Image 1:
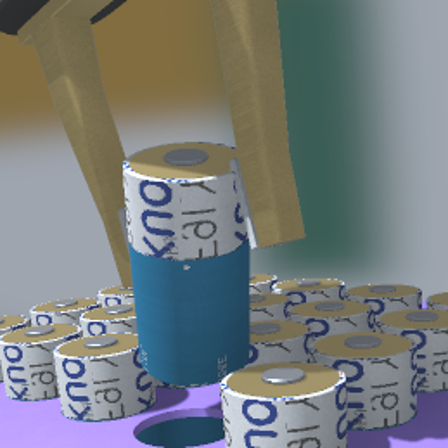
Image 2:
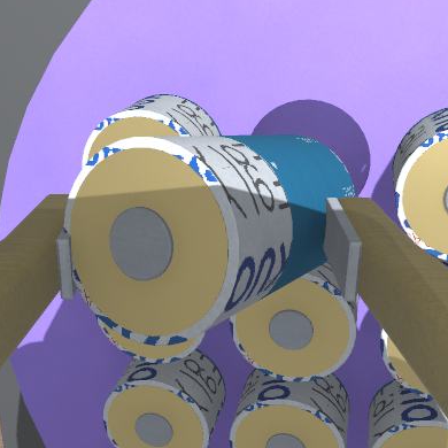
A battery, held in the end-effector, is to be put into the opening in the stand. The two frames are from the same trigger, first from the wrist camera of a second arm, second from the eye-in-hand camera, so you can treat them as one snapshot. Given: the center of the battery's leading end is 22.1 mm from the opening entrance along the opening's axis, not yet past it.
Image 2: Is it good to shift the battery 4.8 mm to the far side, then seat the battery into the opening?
No. That move goes the wrong way. Tilt the battery's back end 18 degrees right and 7 degrees to the far side, pivoting on its tip. Shift the battery 4.8 mm to the near side. Then guide it straight in.
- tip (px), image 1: [194, 354]
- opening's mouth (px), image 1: [187, 426]
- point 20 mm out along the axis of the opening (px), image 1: [180, 364]
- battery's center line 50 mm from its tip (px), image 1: [187, 198]
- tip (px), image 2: [289, 203]
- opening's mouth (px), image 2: [306, 161]
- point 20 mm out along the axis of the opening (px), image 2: [298, 183]
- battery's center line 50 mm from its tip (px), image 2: [180, 233]
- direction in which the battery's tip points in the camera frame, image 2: [0.47, -0.12, 0.87]
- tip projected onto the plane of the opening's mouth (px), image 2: [299, 177]
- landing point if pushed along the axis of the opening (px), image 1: [201, 423]

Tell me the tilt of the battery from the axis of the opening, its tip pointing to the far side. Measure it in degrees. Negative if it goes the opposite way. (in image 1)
19

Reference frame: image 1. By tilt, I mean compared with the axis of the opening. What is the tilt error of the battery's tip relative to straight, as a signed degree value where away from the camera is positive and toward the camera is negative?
+19°
